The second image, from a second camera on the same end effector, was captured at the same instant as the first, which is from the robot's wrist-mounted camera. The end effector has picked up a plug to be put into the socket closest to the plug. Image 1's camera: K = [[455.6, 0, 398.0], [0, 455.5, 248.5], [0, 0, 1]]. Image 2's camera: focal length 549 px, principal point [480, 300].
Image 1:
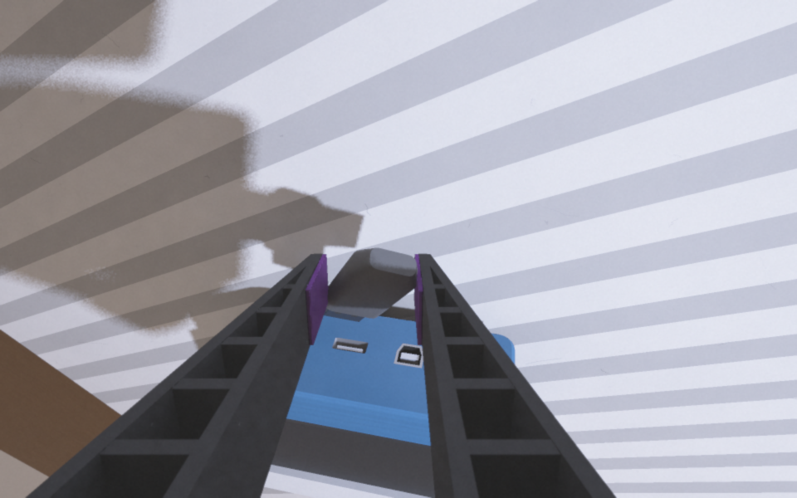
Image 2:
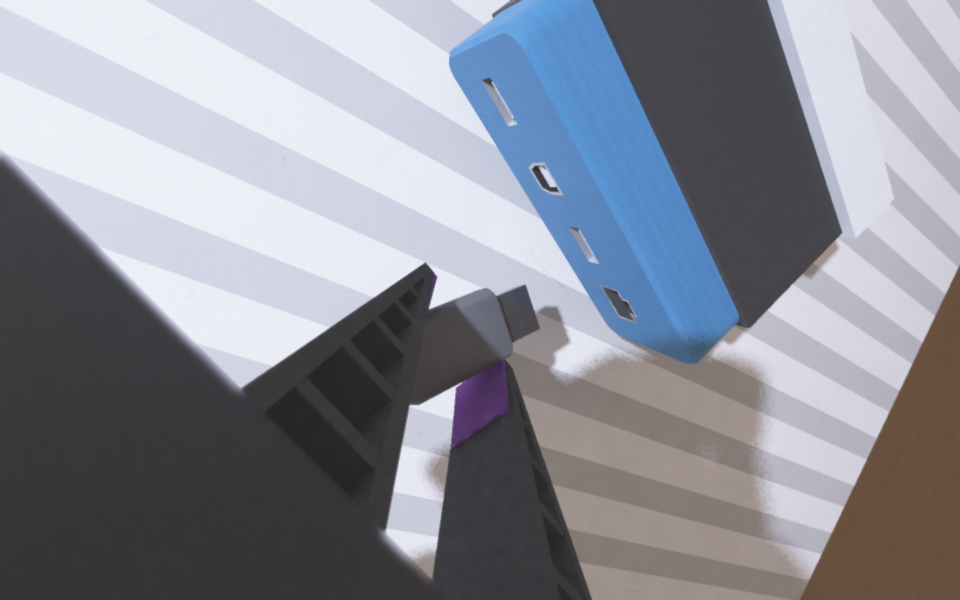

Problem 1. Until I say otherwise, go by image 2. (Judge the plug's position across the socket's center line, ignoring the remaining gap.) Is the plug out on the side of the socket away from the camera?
No
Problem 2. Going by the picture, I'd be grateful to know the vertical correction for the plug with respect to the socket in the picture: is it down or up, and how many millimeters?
Up, 2 mm
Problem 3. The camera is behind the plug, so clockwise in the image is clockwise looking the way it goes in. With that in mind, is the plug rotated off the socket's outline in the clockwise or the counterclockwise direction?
It's rotated off in the counterclockwise direction.
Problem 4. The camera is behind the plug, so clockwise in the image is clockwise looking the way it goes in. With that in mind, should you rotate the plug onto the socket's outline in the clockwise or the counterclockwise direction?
Rotate it in the clockwise direction.
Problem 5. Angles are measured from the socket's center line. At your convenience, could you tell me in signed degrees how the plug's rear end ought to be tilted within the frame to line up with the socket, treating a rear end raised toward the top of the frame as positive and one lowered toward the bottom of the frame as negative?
-13°
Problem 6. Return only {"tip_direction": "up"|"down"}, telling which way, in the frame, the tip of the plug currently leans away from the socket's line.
{"tip_direction": "down"}
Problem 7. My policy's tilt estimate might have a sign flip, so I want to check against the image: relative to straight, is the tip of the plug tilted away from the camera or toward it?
The tip is tilted away from the camera.
